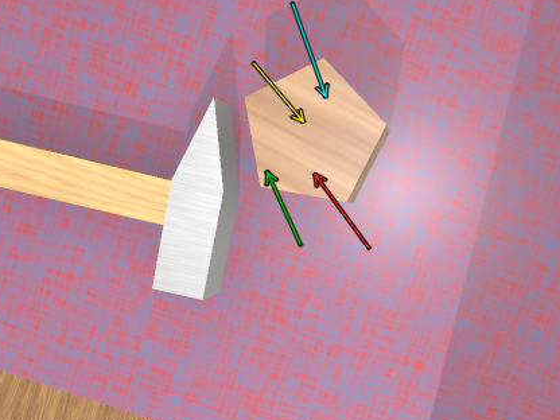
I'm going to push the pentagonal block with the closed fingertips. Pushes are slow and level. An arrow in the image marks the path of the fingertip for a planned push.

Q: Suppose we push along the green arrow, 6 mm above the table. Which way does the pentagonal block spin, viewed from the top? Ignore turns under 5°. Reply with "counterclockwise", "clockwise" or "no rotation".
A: clockwise
